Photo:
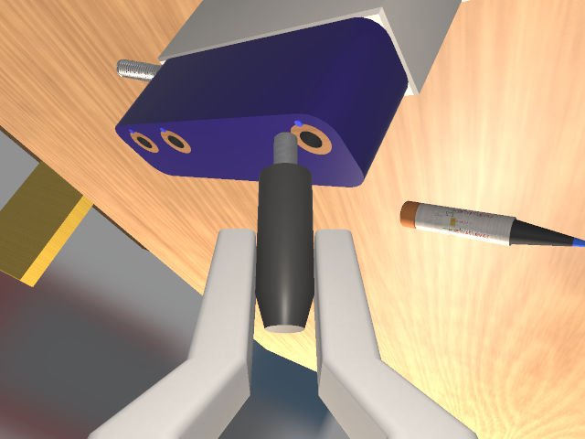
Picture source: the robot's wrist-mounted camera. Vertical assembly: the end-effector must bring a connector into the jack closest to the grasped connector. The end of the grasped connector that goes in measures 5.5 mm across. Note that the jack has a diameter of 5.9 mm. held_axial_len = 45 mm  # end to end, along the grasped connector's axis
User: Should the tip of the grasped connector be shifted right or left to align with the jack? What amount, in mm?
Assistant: 6 mm right

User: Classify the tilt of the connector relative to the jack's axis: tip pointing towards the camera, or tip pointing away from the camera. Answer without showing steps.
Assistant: away

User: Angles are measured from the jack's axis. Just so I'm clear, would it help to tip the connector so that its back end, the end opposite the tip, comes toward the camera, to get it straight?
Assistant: No

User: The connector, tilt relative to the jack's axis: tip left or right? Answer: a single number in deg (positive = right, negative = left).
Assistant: -24

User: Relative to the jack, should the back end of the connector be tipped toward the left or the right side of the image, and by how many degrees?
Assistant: Toward the left side, 24 degrees

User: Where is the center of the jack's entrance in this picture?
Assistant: (311, 139)

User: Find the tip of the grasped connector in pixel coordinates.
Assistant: (285, 136)

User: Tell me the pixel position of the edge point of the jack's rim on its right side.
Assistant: (321, 145)

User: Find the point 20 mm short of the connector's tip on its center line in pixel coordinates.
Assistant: (285, 213)

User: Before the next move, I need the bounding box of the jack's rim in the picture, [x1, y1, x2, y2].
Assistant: [299, 131, 322, 147]

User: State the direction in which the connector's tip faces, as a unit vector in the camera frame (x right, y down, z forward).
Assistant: [0.00, -0.91, 0.42]

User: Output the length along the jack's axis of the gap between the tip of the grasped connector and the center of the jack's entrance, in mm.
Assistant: 2

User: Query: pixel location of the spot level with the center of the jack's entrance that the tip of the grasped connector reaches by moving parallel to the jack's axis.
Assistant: (290, 129)

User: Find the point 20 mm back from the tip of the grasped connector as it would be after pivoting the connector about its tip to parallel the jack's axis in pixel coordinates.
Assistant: (245, 205)
